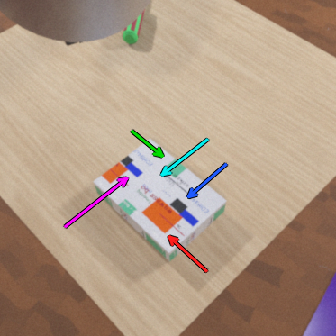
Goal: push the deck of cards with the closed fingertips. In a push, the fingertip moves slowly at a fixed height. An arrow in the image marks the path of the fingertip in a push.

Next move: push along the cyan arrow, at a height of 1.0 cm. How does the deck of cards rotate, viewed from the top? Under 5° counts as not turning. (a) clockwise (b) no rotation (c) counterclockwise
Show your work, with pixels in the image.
The push goes from [207, 139] to [162, 174].
In the image, it goes mostly left.
The center of mass is at [159, 196].
The push's line passes above the center of mass.
Pushing left, above the center of mass, turns it counterclockwise.
Answer: c
